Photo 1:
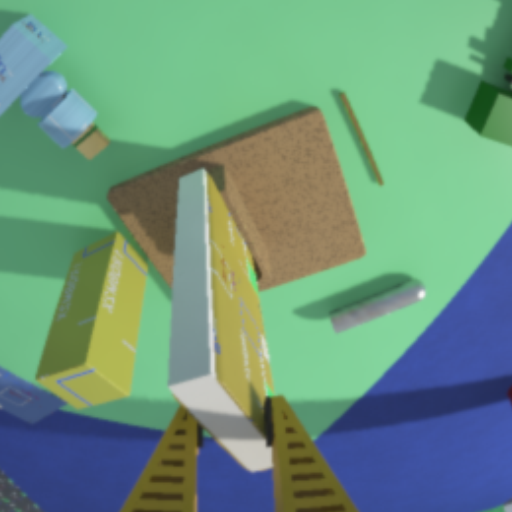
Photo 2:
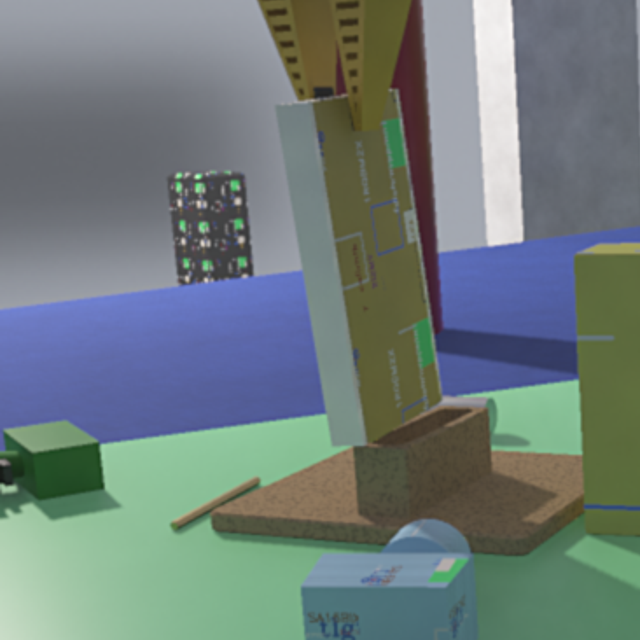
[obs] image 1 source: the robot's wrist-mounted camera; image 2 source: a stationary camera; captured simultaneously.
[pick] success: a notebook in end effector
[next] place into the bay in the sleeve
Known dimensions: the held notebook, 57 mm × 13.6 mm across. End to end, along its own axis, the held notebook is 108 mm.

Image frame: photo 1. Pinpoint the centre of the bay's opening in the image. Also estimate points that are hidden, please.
(232, 246)
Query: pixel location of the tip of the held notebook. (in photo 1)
(218, 223)
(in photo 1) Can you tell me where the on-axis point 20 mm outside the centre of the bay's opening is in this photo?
(233, 274)
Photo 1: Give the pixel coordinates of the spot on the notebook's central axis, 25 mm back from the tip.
(221, 256)
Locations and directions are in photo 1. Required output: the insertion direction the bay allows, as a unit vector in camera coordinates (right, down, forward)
[-0.01, -0.60, 0.80]
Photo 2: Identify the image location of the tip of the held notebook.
(390, 421)
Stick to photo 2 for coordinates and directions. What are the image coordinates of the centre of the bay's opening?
(423, 425)
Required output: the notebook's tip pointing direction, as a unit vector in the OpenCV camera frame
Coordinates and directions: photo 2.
[0.11, 0.96, 0.24]
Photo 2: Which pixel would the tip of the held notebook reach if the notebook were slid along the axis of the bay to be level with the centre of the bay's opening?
(391, 438)
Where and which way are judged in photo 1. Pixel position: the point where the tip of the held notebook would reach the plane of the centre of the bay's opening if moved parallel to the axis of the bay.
(218, 215)
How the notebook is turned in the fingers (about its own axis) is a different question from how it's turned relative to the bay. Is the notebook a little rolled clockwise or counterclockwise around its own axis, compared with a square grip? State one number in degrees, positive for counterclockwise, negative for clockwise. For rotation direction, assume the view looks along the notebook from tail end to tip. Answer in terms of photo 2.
25
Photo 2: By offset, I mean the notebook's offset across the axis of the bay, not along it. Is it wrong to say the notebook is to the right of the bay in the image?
Yes
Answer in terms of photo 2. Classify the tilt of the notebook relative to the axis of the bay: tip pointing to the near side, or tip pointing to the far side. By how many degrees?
Far side, 1 deg
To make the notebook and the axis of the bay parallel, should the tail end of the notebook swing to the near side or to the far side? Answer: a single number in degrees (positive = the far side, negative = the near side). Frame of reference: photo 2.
1
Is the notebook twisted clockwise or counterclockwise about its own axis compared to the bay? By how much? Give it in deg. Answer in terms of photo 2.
0 deg
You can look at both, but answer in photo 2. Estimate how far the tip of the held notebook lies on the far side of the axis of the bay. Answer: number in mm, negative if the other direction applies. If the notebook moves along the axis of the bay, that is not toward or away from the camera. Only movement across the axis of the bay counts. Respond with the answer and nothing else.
-16.7
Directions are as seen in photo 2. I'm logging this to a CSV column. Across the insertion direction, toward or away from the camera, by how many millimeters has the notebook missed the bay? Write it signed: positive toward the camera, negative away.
16.7
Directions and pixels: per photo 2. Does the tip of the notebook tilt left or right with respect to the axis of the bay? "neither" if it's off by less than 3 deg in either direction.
Right
